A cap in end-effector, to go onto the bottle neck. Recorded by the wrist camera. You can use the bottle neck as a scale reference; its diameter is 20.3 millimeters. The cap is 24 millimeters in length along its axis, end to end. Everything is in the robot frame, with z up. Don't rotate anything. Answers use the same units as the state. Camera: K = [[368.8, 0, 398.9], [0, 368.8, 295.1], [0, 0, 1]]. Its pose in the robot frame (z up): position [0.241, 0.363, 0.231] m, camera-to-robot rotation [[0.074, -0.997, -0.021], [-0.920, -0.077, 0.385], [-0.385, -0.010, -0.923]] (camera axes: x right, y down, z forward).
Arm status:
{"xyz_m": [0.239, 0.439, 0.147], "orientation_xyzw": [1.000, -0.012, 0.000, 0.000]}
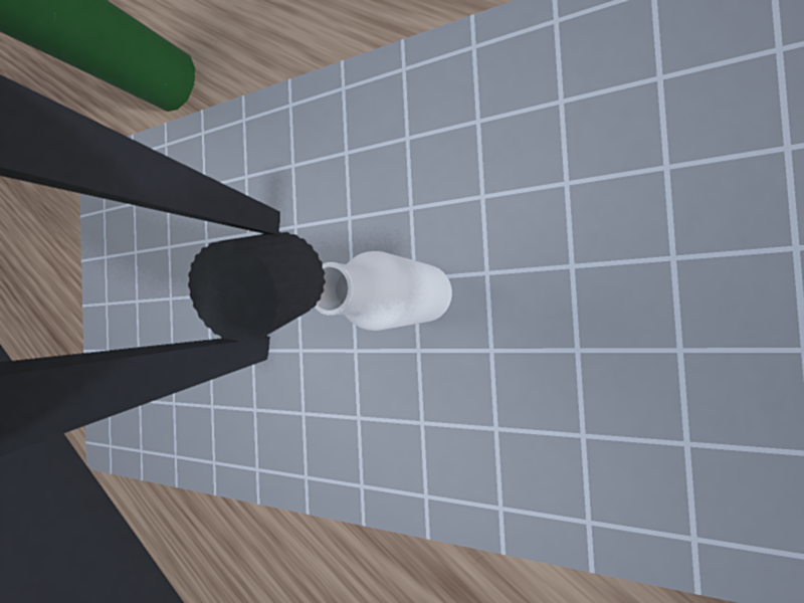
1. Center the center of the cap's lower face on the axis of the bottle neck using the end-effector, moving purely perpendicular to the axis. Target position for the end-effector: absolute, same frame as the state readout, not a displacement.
[0.235, 0.442, 0.147]
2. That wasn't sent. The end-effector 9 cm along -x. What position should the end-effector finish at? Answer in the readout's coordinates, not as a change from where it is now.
[0.149, 0.439, 0.147]
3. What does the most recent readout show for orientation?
[1.000, -0.012, 0.000, 0.000]
